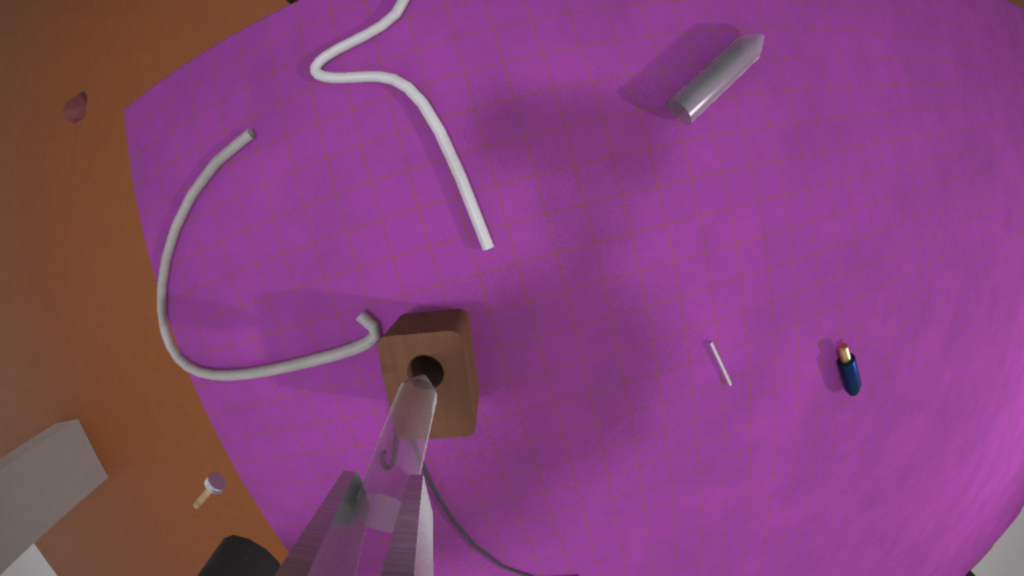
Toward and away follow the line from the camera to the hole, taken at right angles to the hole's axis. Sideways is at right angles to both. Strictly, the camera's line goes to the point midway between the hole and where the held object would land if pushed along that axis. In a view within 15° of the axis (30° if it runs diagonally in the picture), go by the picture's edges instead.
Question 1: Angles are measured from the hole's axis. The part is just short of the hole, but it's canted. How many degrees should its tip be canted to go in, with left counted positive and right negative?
-3°
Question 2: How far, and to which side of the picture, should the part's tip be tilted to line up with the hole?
3° to the right
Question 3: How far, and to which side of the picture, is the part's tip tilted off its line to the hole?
3° to the left
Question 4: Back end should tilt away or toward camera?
toward
